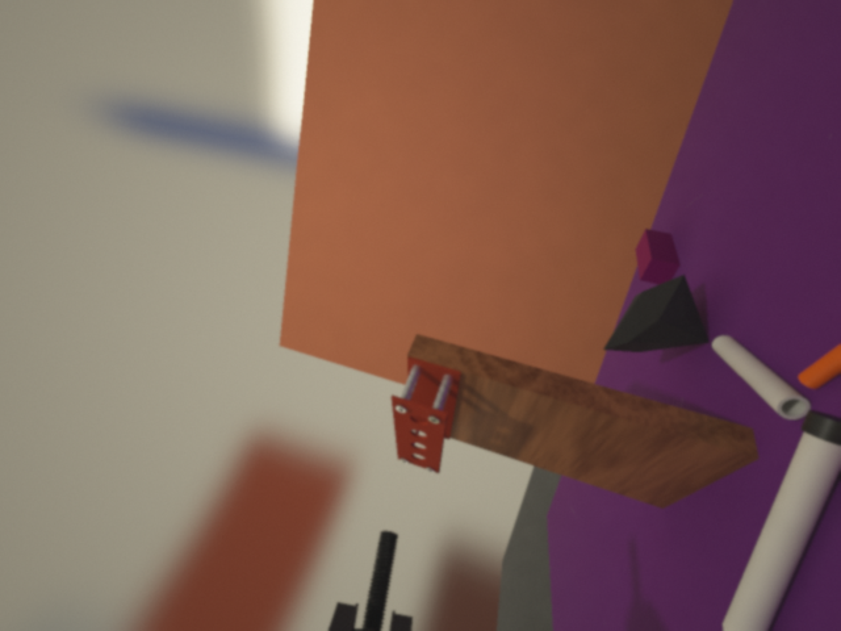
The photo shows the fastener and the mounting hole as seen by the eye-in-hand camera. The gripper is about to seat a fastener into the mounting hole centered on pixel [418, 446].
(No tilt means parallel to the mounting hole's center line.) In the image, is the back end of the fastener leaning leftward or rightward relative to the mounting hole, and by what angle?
Rightward, 10°
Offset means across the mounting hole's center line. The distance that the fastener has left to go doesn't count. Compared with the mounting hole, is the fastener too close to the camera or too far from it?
Too close
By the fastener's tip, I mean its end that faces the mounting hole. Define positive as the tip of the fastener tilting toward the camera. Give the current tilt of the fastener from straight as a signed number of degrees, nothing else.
-7
